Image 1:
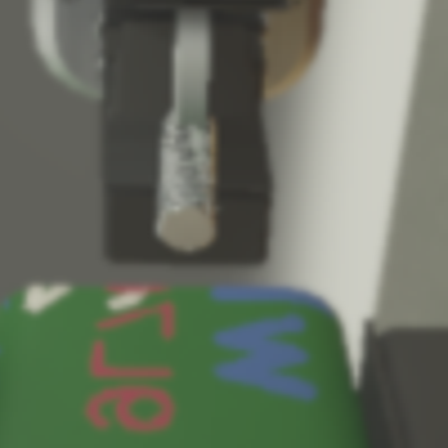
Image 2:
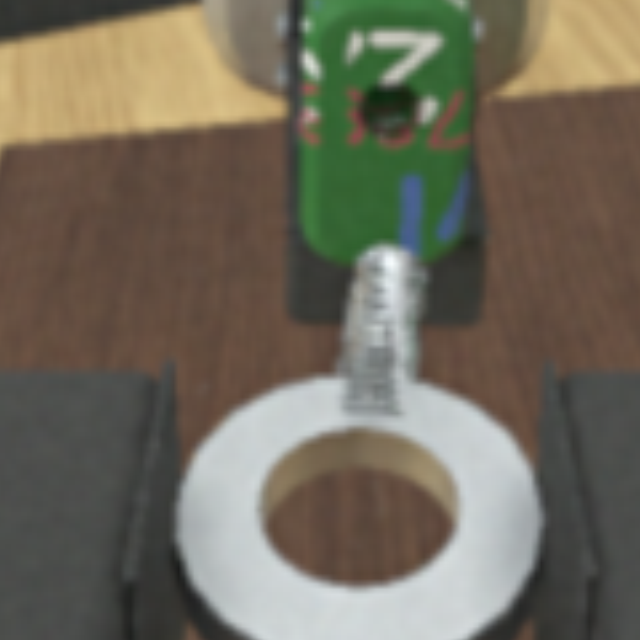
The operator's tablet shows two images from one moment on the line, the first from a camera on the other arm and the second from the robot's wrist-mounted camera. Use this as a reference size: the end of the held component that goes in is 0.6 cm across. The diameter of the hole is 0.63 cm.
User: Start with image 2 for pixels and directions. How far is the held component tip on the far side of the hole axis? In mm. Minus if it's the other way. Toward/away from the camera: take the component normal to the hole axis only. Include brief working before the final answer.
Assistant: Image 2: tip at [390, 275], hole at [390, 111]
Image 1: tip at [187, 229], hole at [128, 352]
Let g be the gap along the axis, d the offset away from image 2's camera, and s the offset to the right in image 2
s ≈ -0.6 mm
In image 2 it looks 13.4 mm out along the axis: 0.5 g + 0.87 d = 13.4
In image 1 it looks 12.0 mm out along the axis: 0.66 g - 0.01 d - 0.75 s = 12.0
Solving: g = 17.6 mm, d = 5.3 mm
=> +5.3

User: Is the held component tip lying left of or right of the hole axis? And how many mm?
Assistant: Left, 0.6 mm

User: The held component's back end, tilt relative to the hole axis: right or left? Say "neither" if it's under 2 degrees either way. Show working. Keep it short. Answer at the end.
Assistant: Tip at [390, 275]
30 mm back along its center line: [352, 579]
If it were straight, that would be at [400, 573]
The difference has a component of 48.9 px left
At about 16.16 px/mm, that's 48.9 / 16.16 = 3.0 mm
Its back end leans asin(3.0 / 30) = 6° that way, so its tip points right
=> Left
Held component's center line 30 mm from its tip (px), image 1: [189, 67]
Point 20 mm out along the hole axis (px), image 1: [134, 217]
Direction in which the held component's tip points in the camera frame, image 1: [-0.03, 0.48, -0.88]
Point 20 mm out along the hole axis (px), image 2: [396, 236]
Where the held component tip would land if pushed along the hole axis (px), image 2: [386, 160]
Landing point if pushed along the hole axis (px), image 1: [190, 350]

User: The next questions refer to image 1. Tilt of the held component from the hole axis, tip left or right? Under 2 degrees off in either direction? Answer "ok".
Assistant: ok
